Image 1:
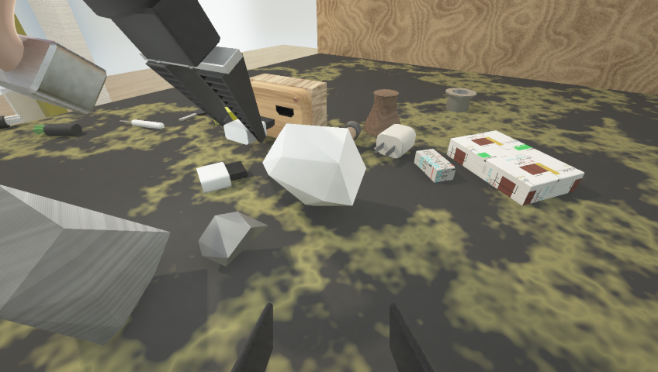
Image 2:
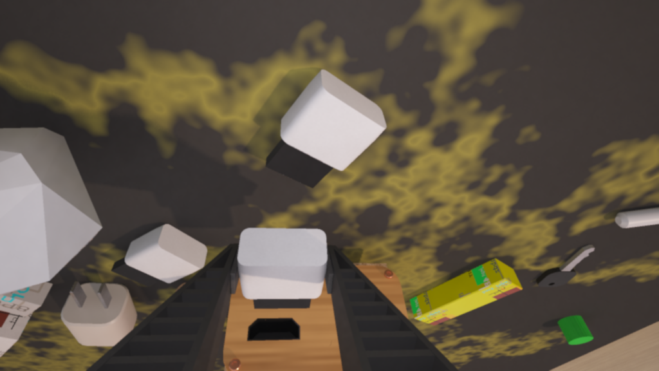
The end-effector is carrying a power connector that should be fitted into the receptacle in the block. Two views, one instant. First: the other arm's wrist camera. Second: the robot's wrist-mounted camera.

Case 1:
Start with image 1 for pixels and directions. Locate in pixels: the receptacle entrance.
(284, 111)
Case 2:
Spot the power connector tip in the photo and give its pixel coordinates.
(266, 121)
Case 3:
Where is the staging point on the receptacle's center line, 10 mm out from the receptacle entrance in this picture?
(278, 114)
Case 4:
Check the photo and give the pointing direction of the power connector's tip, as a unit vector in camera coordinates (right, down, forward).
[0.50, -0.46, 0.73]
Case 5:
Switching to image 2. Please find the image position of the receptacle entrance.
(274, 328)
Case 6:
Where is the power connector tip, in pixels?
(282, 298)
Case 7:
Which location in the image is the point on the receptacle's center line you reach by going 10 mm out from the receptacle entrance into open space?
(274, 319)
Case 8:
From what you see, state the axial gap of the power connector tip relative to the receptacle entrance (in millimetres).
25.2
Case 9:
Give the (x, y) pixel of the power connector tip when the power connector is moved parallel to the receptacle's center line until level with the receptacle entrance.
(281, 323)
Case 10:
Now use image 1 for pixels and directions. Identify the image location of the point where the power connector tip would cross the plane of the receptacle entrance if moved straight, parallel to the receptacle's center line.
(282, 113)
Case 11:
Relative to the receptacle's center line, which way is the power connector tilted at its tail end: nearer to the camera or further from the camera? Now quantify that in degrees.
2° nearer
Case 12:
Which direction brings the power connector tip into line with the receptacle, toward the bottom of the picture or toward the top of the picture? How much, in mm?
0.5 mm up
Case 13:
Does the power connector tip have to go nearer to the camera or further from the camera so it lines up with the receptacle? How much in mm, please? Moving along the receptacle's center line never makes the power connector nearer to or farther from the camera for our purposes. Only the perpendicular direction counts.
3.8 mm nearer
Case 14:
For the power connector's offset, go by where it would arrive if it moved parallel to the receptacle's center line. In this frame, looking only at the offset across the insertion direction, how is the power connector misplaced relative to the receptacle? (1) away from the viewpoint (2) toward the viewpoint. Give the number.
1
